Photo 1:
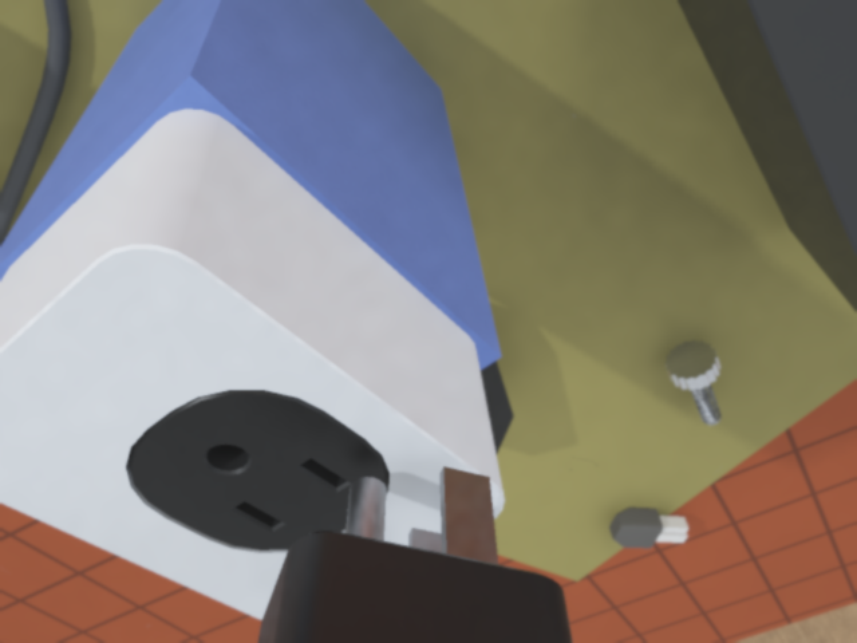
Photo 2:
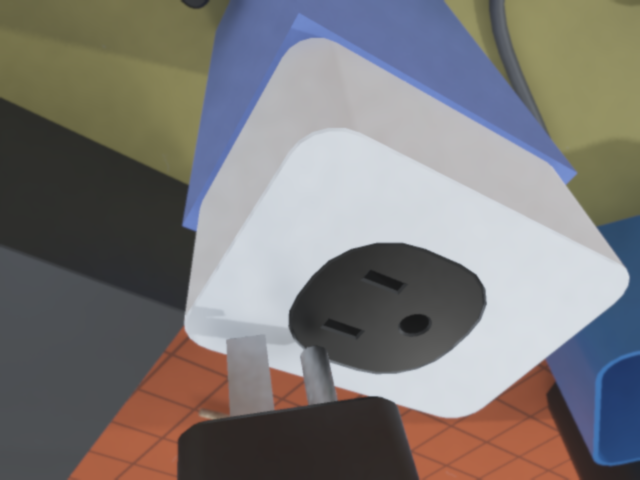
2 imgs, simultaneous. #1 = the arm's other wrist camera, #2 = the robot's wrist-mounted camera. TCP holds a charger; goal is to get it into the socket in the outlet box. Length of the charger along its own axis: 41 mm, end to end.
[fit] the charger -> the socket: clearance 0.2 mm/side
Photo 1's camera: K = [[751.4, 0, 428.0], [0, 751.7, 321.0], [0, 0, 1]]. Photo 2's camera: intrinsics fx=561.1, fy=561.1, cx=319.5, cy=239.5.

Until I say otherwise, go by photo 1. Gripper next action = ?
Swing the charger's tail end 4 degrees to the right and 4 degrees away from the viewer, pivoting on its tip. Twist it 31 degrees clockwise, as seen from its tail end. Move the charger 19.6 mm to the left. Then guide it straight in.
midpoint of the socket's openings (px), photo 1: [262, 480]
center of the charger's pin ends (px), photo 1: [411, 496]
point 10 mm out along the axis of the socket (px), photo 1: [254, 546]
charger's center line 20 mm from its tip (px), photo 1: [409, 637]
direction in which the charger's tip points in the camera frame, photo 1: [-0.01, -0.59, 0.81]
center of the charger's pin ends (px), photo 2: [279, 356]
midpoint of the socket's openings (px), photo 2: [387, 315]
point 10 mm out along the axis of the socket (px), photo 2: [398, 363]
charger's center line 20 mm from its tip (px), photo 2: [294, 470]
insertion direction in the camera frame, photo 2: [-0.08, -0.64, 0.76]
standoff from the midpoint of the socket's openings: 3.1 mm
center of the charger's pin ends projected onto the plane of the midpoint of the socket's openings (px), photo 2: [278, 342]
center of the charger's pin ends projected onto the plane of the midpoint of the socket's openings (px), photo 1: [409, 477]
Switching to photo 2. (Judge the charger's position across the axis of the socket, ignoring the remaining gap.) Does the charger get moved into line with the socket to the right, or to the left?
right
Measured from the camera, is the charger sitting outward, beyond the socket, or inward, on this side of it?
Outward
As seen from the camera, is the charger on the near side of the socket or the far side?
far
